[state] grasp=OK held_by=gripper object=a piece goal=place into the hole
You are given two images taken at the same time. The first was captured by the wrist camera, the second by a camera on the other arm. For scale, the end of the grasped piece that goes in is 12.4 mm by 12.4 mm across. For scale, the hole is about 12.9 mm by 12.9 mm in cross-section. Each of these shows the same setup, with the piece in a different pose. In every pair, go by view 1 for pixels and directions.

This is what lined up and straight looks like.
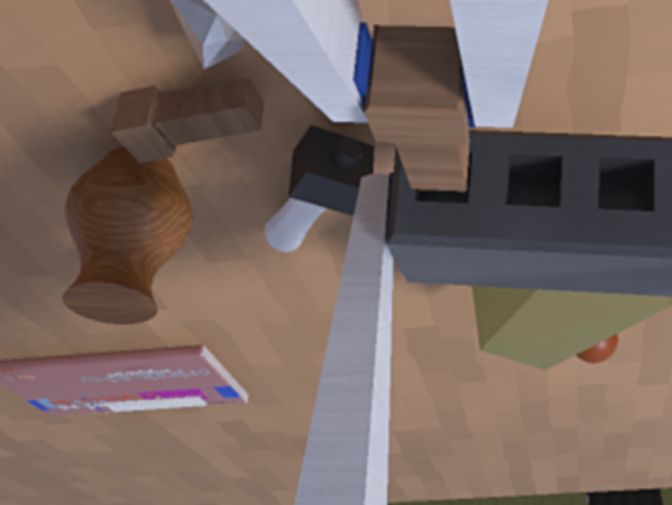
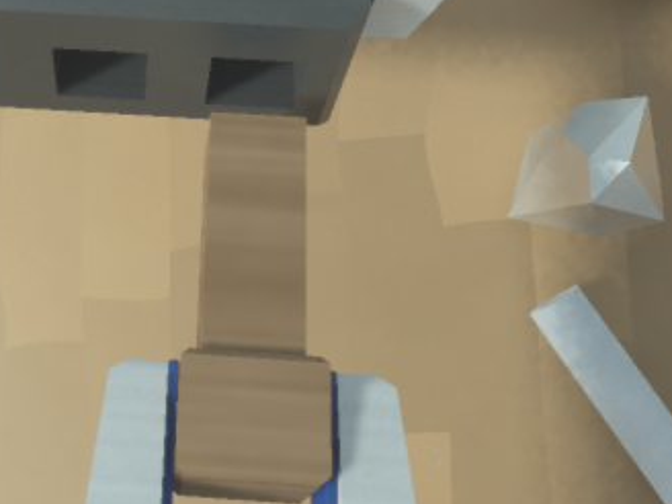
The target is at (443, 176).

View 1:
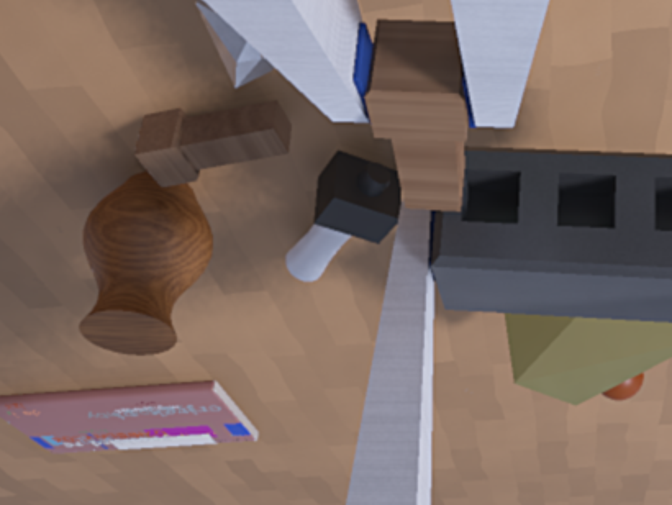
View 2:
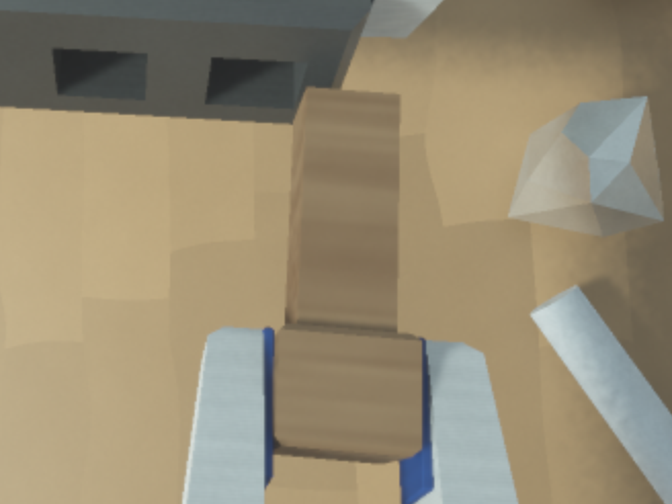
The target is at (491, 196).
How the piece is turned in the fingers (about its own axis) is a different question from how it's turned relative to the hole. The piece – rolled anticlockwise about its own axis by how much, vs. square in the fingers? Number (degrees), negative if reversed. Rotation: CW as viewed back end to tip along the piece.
0
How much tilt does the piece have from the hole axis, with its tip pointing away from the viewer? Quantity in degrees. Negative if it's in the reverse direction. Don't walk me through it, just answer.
-6
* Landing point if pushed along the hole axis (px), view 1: (436, 189)
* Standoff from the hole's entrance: 2 mm
